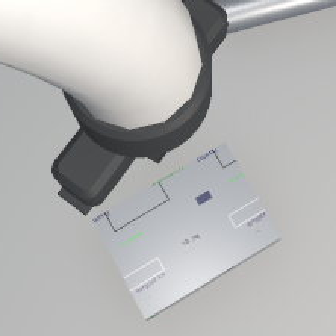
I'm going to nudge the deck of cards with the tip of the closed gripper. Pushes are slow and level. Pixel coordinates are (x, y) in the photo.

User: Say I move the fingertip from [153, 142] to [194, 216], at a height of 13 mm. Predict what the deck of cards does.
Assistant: It slides, and turns clockwise by about 10° (seen from above).
